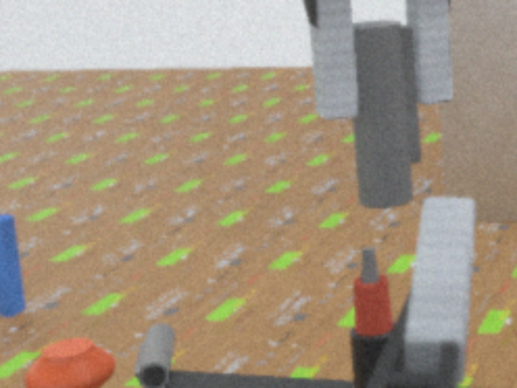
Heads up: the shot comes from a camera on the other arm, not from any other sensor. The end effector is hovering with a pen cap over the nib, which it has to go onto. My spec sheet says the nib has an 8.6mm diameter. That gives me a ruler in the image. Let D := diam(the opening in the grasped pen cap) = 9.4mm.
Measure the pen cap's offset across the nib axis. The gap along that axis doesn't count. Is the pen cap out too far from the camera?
Yes
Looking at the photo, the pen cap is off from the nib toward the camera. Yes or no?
No
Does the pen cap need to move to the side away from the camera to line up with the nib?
No
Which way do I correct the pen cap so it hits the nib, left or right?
left
